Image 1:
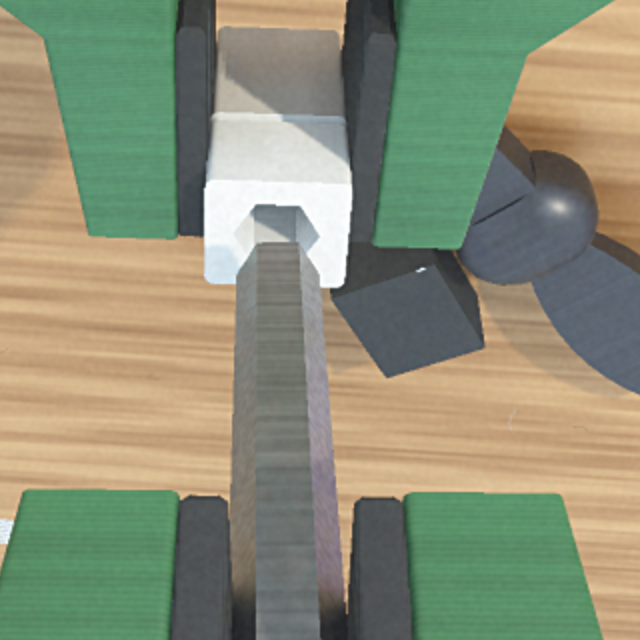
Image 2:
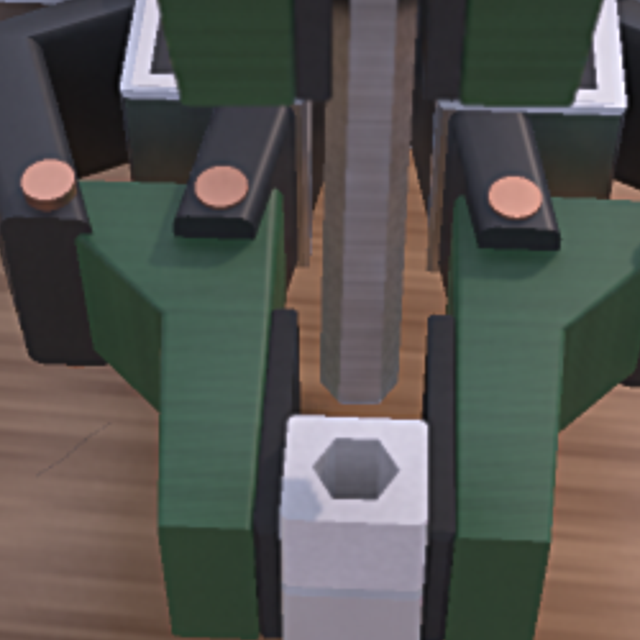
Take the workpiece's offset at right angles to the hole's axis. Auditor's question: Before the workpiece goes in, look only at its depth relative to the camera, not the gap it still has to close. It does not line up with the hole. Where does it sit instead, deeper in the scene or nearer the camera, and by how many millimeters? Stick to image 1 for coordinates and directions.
Nearer the camera, 2.1 mm

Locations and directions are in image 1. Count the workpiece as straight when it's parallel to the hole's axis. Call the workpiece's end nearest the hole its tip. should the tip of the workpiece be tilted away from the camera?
no

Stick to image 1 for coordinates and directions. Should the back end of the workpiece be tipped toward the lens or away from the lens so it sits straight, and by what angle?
Away from the lens, 9°
